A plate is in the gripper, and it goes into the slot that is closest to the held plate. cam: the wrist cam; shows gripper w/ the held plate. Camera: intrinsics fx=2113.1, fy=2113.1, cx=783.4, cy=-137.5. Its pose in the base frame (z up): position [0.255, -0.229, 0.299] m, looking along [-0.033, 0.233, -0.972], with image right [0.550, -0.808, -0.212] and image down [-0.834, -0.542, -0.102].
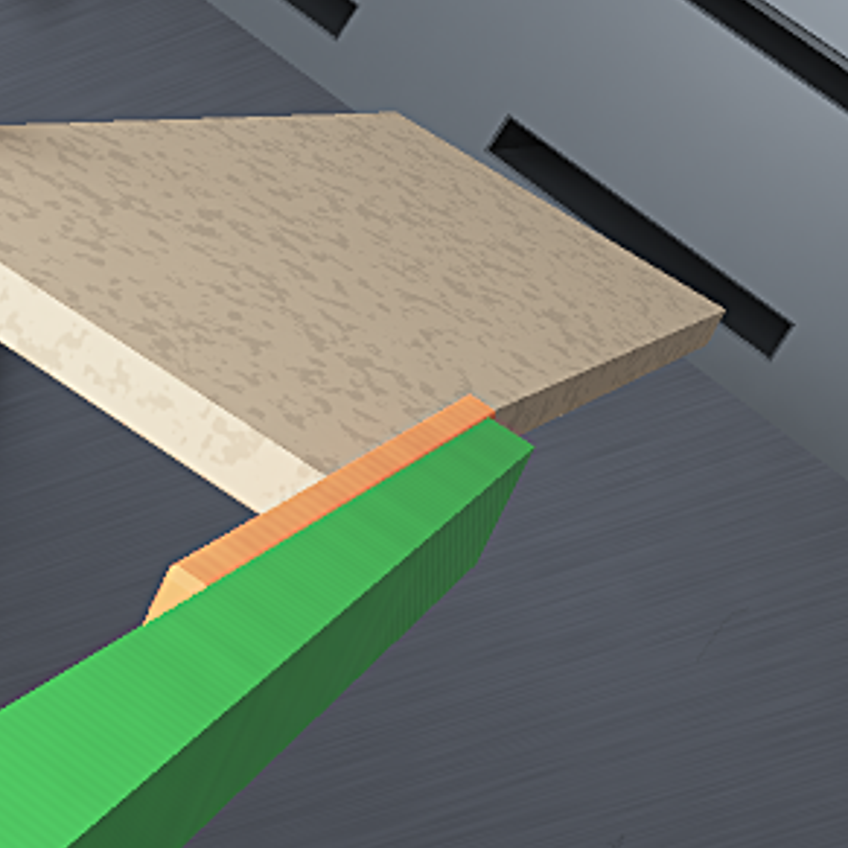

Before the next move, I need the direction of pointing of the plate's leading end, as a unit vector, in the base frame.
[0.00, 0.00, -1.00]

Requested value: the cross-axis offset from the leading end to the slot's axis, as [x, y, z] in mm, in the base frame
[-2.0, -2.4, 0.0]

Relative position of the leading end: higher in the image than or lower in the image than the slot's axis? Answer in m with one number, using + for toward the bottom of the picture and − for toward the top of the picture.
-0.003

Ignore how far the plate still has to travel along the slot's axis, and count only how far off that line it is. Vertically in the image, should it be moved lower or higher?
Lower

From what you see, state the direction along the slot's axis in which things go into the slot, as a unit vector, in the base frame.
[0.00, 0.00, -1.00]

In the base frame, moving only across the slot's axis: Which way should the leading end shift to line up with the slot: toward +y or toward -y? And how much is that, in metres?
-y, 0.002 m

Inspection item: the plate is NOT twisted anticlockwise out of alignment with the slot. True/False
False

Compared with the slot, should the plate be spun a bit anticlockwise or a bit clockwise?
clockwise

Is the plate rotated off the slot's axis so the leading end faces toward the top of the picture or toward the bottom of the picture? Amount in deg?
0°
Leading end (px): [548, 225]
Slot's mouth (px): [636, 236]
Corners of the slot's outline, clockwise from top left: [508, 118], [791, 325], [768, 359], [487, 150]
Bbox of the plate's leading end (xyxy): [379, 112, 726, 344]
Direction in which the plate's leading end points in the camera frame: [0.21, 0.10, 0.97]
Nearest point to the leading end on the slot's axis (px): [556, 256]
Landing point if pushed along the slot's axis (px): [629, 209]
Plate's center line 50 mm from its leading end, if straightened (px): [344, 267]
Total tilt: 0°
